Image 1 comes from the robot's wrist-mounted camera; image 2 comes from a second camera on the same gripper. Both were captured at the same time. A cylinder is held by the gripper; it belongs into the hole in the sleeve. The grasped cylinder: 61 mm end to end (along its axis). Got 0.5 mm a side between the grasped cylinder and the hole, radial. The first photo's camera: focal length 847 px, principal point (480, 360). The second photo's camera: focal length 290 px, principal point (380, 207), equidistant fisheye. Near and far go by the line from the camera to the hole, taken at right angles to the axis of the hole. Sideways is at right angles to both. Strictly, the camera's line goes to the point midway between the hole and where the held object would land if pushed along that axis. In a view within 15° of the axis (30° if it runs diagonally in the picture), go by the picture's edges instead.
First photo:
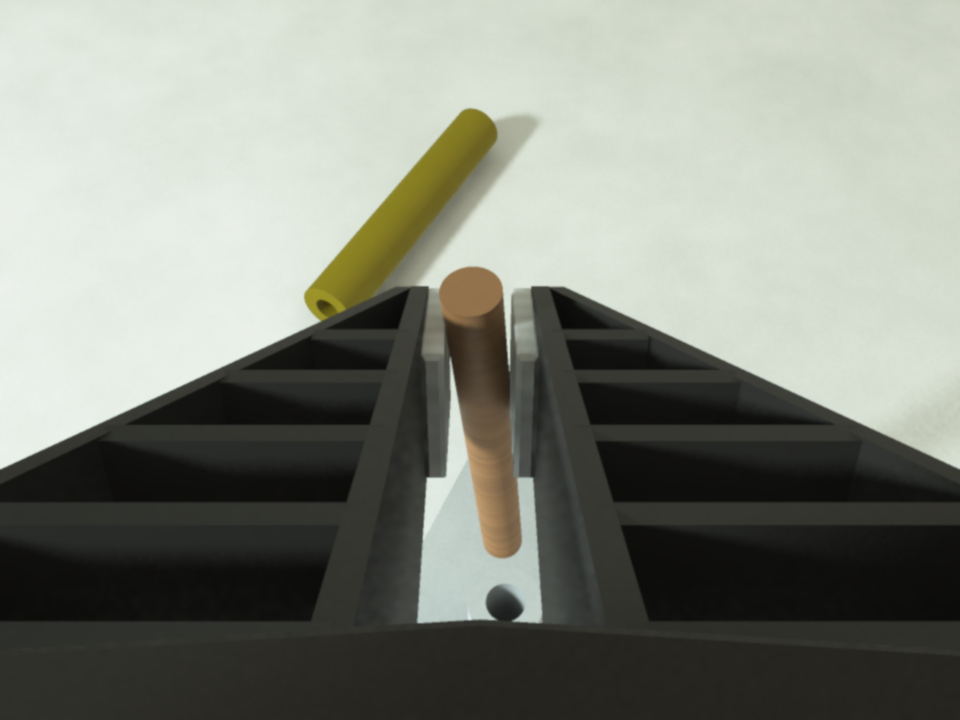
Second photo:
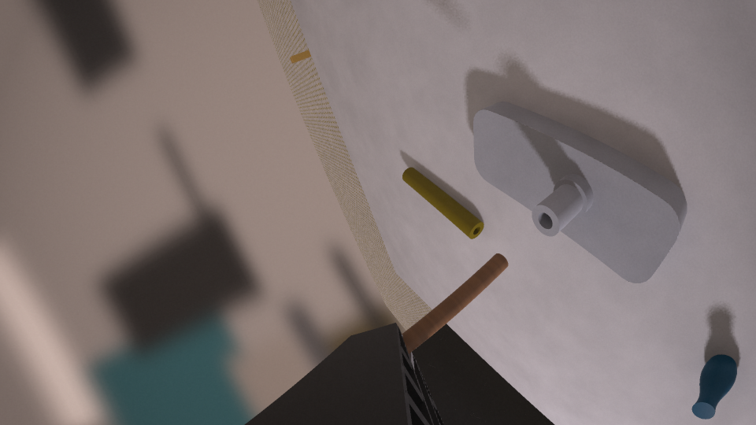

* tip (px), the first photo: (502, 539)
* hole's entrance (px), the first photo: (505, 602)
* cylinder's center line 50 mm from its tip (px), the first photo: (479, 356)
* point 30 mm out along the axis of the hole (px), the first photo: (510, 524)
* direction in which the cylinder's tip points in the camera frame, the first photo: [0.07, 0.56, 0.83]
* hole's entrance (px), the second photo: (545, 221)
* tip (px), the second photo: (501, 260)
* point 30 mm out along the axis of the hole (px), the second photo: (490, 265)
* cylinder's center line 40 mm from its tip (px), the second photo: (409, 341)
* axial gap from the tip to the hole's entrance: 25 mm
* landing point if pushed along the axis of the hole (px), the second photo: (545, 223)
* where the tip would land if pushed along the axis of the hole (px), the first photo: (499, 603)

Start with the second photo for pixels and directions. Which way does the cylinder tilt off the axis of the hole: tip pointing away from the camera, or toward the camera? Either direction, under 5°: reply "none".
none

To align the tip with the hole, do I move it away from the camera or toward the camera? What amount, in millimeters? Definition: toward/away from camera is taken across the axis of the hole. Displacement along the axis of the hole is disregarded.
toward, 1 mm

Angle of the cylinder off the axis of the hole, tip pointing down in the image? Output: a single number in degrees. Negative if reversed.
-5

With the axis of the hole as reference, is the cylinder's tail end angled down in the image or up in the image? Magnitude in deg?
down, 5°

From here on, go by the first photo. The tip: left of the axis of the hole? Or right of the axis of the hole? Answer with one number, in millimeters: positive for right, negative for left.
-1

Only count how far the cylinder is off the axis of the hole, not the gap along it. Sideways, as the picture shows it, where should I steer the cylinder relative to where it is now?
Further right
